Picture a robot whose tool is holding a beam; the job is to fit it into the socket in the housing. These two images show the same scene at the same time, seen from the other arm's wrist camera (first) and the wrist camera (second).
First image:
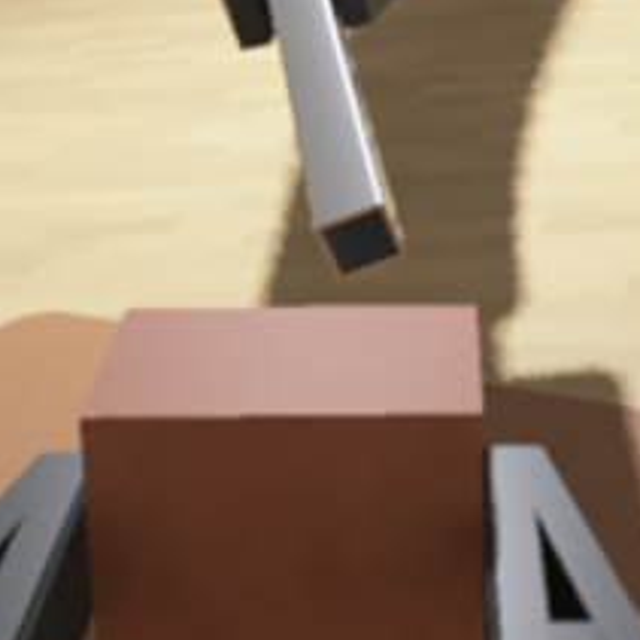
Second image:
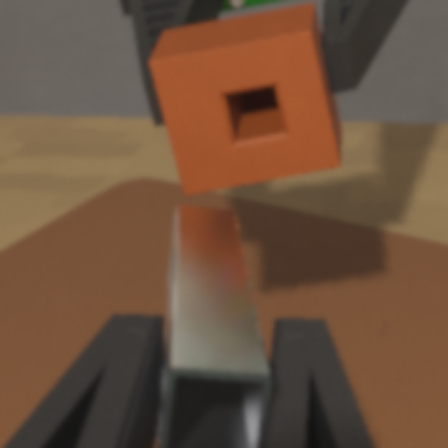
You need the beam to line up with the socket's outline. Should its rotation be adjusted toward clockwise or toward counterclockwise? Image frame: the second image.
It should be adjusted toward counterclockwise.

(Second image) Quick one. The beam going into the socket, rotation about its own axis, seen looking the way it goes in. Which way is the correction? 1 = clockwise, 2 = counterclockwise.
2

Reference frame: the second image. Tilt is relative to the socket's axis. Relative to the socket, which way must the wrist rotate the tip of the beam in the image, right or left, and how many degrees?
Right, 4 degrees

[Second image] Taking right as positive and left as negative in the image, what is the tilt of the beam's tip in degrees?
-4°

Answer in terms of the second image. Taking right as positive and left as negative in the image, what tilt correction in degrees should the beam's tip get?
4°

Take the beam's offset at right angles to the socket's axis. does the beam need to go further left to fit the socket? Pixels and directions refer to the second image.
no

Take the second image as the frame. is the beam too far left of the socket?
yes

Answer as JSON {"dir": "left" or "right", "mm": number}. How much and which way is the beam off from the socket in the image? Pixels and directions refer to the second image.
{"dir": "left", "mm": 4}

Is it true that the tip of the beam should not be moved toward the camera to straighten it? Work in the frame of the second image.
No

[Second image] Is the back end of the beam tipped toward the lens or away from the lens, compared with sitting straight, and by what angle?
Toward the lens, 17°

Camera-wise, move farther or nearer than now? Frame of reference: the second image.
Nearer

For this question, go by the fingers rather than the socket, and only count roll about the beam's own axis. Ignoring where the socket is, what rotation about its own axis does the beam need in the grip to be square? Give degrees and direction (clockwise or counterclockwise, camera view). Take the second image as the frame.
5° counterclockwise
